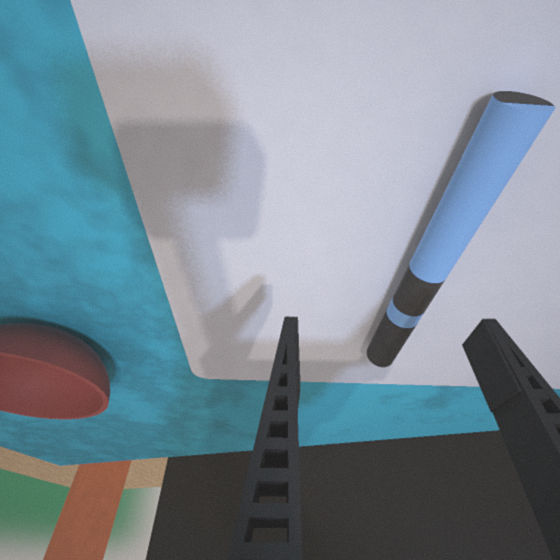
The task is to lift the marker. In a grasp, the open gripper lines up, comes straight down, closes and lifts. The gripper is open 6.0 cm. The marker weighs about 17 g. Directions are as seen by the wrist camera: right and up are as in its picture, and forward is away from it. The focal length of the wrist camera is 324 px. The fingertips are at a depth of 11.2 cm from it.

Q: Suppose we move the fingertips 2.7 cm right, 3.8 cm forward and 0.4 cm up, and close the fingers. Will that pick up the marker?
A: No.

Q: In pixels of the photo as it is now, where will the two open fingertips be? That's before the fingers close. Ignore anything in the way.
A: (350, 308) and (480, 309)

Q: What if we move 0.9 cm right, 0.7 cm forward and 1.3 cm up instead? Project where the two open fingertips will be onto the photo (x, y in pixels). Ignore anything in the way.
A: (319, 292) and (483, 294)

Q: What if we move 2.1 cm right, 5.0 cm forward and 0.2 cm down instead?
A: (334, 318) and (455, 319)
